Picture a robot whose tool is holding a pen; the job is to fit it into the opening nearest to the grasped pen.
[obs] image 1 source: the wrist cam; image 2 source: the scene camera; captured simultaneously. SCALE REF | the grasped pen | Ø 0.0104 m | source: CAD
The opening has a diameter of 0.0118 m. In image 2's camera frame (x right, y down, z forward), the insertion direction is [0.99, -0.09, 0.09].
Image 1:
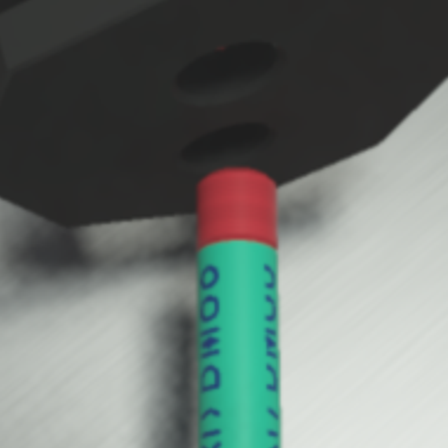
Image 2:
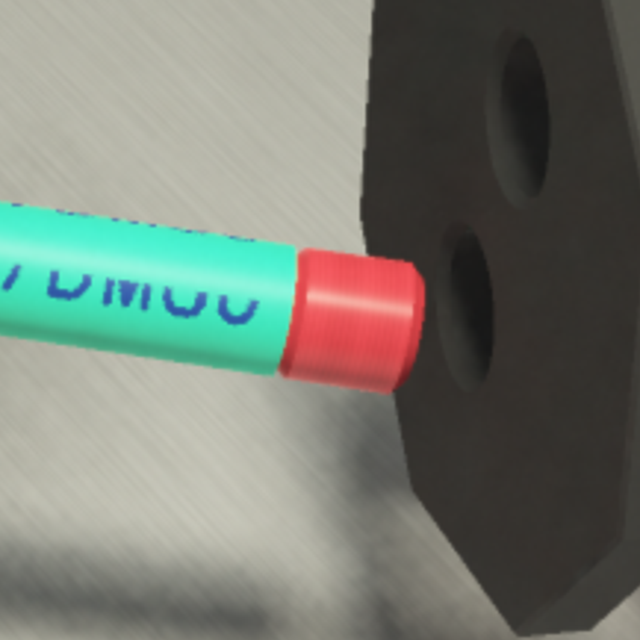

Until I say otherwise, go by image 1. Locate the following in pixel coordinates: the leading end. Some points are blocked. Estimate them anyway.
[236, 182]
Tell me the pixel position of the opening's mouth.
[226, 148]
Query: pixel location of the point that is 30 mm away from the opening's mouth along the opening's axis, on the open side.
[293, 368]
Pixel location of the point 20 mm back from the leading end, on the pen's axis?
[238, 329]
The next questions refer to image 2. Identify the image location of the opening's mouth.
[464, 306]
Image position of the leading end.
[411, 330]
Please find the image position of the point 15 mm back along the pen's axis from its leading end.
[220, 301]
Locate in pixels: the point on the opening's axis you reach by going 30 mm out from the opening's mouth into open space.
[87, 340]
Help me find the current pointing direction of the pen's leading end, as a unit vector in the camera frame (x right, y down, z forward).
[0.99, 0.15, -0.03]
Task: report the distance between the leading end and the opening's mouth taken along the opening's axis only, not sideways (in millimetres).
4
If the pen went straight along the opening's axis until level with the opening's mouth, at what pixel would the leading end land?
[459, 326]
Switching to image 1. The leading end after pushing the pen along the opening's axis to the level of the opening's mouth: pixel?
[228, 154]
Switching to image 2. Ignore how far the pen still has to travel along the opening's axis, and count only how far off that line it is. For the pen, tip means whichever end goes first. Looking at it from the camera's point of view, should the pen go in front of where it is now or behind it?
front
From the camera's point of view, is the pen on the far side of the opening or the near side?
The far side
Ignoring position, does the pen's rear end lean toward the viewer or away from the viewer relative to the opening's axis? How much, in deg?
8° away
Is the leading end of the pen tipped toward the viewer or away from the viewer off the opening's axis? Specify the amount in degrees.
8° toward
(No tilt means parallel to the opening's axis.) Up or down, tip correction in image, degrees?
Up 14°
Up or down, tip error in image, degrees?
Down 14°
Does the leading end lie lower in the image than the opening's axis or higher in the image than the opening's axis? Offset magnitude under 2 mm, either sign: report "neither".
neither
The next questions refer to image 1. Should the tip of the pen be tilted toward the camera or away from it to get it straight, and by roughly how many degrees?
Toward the camera, 6°
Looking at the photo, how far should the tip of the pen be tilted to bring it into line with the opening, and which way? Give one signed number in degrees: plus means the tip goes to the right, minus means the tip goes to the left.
-15°
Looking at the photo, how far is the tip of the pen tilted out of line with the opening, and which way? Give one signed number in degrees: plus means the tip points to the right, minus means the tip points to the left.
15°
